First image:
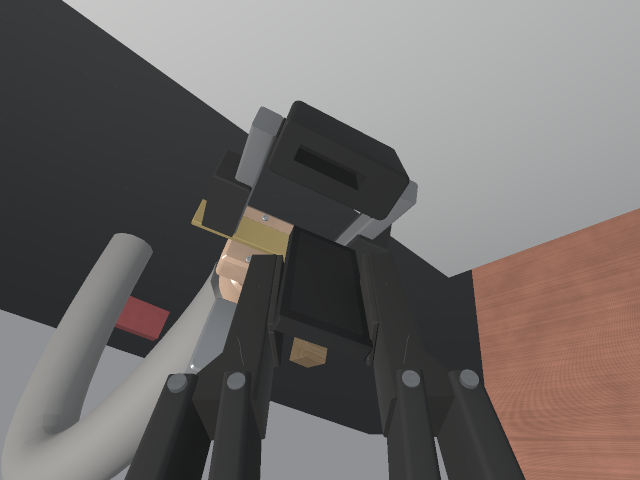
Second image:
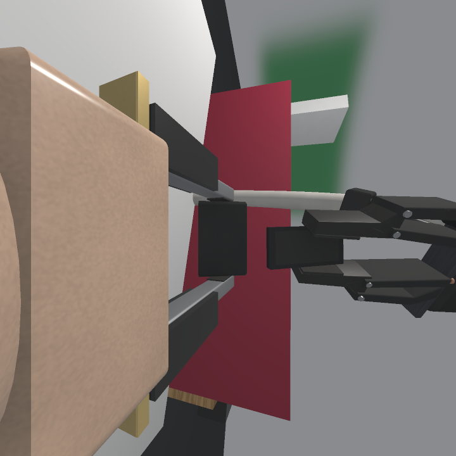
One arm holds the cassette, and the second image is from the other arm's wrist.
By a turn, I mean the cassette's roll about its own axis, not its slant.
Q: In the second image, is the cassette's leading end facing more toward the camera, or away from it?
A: Toward
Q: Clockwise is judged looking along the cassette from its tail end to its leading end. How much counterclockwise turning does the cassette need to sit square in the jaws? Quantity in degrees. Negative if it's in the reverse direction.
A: 25
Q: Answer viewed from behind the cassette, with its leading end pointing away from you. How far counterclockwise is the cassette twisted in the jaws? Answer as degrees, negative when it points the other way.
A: -25
